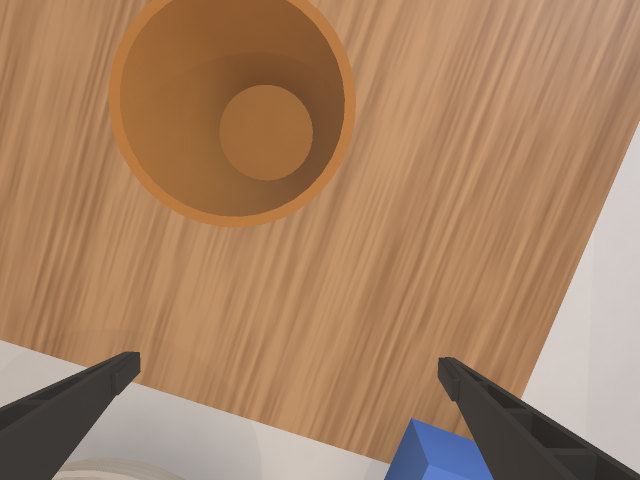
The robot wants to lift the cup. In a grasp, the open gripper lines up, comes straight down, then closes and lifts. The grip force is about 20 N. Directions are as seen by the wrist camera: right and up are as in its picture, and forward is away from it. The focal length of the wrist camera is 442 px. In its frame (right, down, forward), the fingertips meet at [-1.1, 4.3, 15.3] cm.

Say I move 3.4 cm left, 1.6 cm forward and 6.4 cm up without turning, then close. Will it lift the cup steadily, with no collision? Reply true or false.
false

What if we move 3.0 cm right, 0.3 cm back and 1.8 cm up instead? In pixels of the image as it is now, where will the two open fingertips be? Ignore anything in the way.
[224, 311] and [526, 317]

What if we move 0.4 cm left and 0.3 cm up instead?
[129, 354] and [425, 359]

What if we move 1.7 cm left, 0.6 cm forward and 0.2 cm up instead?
[99, 350] and [385, 355]

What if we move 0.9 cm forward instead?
[151, 354] and [430, 359]

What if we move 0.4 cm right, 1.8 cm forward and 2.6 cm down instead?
[170, 416] and [436, 421]

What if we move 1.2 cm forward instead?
[153, 353] and [429, 358]

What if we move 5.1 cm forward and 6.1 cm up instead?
[185, 199] and [408, 203]
